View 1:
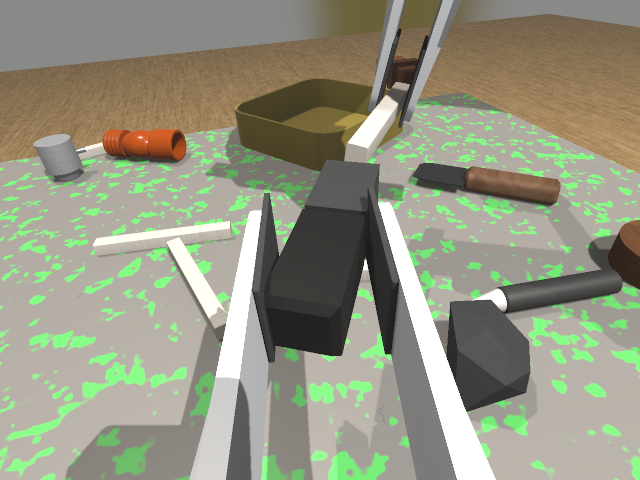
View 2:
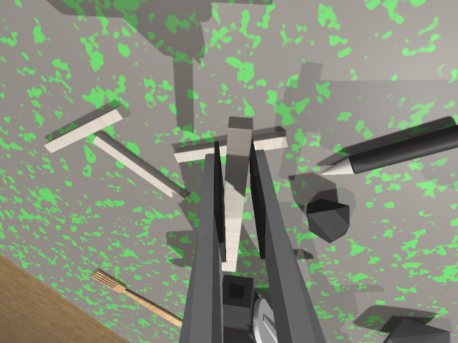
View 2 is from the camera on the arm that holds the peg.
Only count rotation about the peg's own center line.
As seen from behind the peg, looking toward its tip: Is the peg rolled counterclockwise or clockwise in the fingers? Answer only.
Clockwise

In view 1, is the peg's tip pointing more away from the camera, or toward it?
Toward

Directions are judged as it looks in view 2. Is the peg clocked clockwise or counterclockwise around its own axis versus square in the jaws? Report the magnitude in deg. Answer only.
5° clockwise

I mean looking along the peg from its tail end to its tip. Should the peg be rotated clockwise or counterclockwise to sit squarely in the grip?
Counterclockwise

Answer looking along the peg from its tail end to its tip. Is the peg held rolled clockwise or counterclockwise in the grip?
Clockwise
